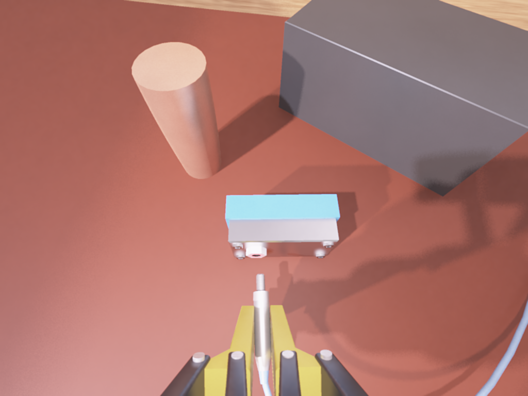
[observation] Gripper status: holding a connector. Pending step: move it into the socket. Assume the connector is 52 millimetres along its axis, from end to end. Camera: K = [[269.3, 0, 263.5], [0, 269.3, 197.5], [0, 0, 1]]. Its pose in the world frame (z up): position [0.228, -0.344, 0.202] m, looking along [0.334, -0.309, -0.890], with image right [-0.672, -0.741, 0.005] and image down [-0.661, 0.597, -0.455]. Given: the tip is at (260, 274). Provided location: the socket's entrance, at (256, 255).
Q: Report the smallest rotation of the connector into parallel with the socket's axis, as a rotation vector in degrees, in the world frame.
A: [-1, -1, -2]
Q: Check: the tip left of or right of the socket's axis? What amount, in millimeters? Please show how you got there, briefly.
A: Tip at (260, 274), socket at (256, 255)
Gap along the axis ≈ 12.6 mm
Pushed straight in, it lands at (260, 255)
Its miss has a component of 3.9 px right
Scale that way ≈ 1.5 px/mm
Offset = 3.9 / 1.5 = 2.6 mm
So: Right, 2.6 mm
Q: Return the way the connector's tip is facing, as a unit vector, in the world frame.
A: [0.77, -0.64, -0.02]
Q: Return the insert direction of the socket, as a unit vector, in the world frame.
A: [0.75, -0.66, 0.00]
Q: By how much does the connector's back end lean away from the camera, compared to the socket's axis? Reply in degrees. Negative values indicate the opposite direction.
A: -1
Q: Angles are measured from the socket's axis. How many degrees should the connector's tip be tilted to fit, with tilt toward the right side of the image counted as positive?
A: 2°
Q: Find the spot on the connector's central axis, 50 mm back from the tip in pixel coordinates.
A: (263, 365)
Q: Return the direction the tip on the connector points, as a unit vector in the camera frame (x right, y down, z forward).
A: [-0.04, -0.88, 0.47]
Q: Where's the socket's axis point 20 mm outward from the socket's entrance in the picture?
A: (256, 286)
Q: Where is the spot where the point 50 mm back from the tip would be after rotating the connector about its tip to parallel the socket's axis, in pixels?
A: (261, 365)
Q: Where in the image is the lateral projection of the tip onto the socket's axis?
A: (256, 274)
